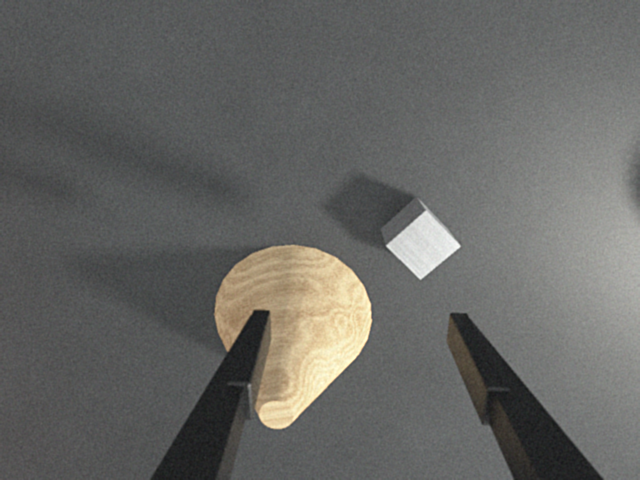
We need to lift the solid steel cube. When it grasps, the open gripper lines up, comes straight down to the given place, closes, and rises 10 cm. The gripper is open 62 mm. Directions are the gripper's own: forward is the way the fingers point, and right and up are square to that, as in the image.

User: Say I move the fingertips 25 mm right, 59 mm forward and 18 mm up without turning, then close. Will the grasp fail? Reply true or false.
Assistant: false
